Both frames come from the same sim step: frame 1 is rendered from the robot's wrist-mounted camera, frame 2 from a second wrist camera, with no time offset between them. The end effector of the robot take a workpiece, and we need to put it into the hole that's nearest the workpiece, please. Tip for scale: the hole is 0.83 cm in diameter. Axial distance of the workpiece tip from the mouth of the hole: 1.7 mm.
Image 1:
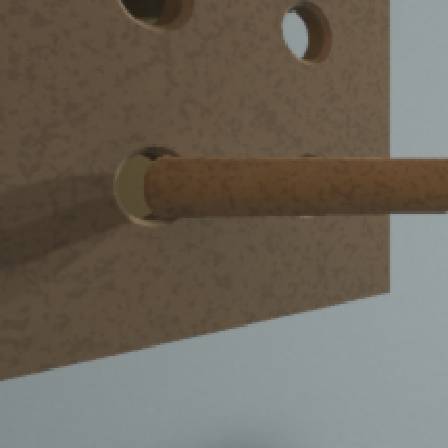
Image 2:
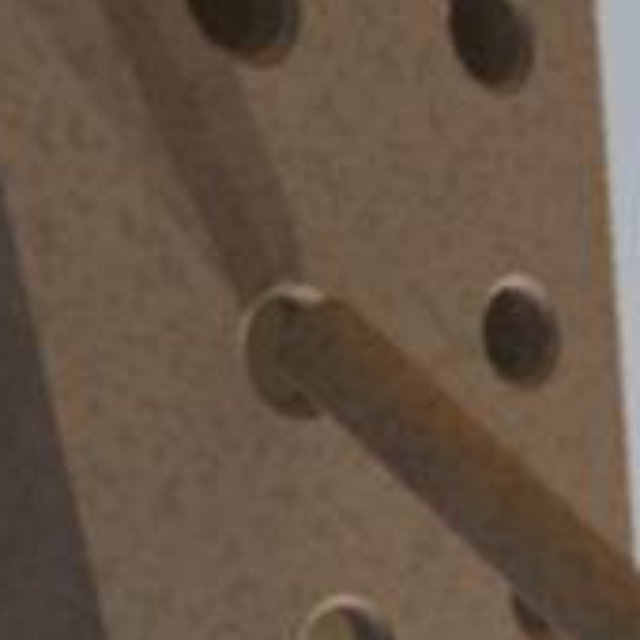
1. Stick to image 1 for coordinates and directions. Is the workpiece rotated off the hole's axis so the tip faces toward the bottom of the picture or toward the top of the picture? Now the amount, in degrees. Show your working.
Tip at [153, 187]
30 mm back along its center line: [416, 185]
If it were straight, that would be at [359, 187]
The difference has a component of 1.5 px toward the top of the picture
At about 8.28 px/mm, that's 1.5 / 8.28 = 0.2 mm
Its rear end leans asin(0.2 / 30) = 0° that way
Answer: 0 degrees

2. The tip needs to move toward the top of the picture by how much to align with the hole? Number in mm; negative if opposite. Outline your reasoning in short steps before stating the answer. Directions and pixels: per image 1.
Tip at [153, 187], hole at [156, 186]
Gap along the axis ≈ 1.7 mm
Pushed straight in, it lands at [143, 187]
Its miss has a component of 0.7 px toward the bottom of the picture
Scale that way ≈ 8.17 px/mm
Offset = 0.7 / 8.17 = 0.1 mm
Answer: 0.1

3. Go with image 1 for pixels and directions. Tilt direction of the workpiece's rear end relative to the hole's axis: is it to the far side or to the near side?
Far side

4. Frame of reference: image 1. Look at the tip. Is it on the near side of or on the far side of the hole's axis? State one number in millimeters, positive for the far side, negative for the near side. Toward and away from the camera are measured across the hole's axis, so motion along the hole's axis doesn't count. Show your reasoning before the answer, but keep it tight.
Image 1: tip at [153, 187], hole at [156, 186]
Image 2: tip at [310, 332], hole at [299, 352]
Let g be the gap along the axis, d the offset away from image 1's camera, and s the offset downward in image 1
s ≈ 0.1 mm
In image 1 it looks -0.3 mm out along the axis: 0.6 g + 0.8 d = -0.3
In image 2 it looks -1.5 mm across the axis (down is positive): 0.99 d + 0.14 s = -1.5
Solving: g = 1.5 mm, d = -1.5 mm
Answer: -1.5
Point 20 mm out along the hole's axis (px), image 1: [285, 186]
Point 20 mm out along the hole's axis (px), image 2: [495, 371]
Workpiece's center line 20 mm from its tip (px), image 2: [493, 502]
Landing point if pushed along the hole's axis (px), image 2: [295, 331]
